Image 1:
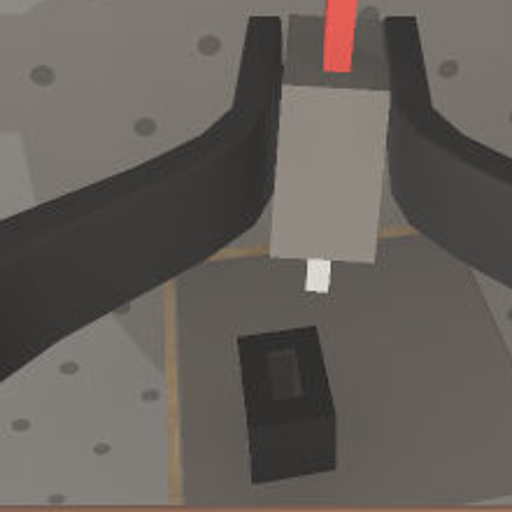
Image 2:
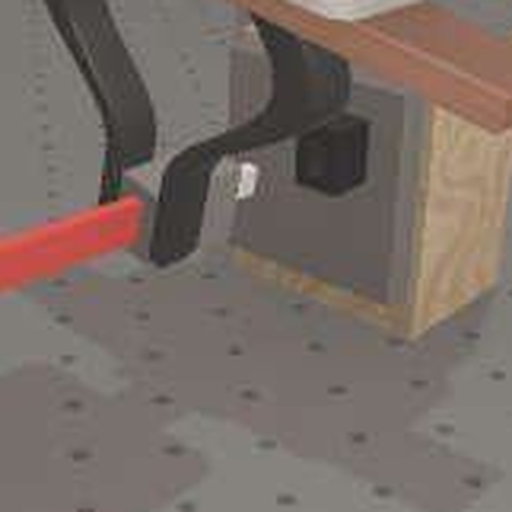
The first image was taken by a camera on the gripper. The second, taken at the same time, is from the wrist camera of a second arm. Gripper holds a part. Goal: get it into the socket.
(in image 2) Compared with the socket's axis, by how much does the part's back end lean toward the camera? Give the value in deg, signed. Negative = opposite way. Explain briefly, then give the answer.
If it were straight, the part would be seen about 44° from end-on
It's seen about 48° from end-on
Its back end leans 48 - 44 = 4° away from the camera, so its leading end points toward the camera
Answer: -4

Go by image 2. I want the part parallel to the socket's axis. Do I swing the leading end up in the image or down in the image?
Up

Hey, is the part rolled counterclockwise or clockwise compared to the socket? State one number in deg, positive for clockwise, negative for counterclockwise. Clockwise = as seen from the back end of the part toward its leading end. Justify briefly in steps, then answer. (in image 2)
Across its leading end, its midline runs from (248, 190) to (254, 165)
Matched to the socket, that would run from (250, 191) to (252, 164)
So it's rolled about 11° clockwise
Answer: 11

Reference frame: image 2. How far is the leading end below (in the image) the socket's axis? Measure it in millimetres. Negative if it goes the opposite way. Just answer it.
-1.4

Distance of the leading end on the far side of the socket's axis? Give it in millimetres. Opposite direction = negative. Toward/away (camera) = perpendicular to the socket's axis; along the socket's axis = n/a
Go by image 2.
4.3

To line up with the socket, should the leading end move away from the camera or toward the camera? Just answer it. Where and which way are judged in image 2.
Toward

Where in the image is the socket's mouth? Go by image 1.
(284, 374)

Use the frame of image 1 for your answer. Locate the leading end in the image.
(317, 274)

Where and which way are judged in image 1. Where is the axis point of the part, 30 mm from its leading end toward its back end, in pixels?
(337, 41)

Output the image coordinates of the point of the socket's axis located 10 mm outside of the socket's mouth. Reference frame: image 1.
(281, 315)

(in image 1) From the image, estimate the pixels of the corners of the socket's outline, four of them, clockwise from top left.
(267, 354), (293, 350), (301, 394), (274, 398)

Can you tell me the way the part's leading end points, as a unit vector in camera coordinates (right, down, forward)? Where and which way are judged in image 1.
[-0.07, 0.87, 0.49]

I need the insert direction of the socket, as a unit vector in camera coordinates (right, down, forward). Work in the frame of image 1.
[0.00, 0.86, 0.51]

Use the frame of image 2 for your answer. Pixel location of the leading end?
(251, 178)

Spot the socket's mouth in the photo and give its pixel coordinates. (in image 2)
(316, 158)

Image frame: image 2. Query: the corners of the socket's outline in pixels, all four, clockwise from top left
(310, 141), (323, 145), (321, 176), (309, 171)

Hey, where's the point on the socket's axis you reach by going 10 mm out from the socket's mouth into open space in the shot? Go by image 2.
(284, 172)

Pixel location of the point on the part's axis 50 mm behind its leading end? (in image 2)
(38, 252)

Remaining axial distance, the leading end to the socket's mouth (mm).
14.4 mm

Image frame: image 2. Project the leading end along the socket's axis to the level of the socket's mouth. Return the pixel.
(298, 158)

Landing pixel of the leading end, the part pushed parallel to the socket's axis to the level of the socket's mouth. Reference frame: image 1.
(318, 360)

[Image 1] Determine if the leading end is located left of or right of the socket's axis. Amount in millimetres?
Right, 4.2 mm
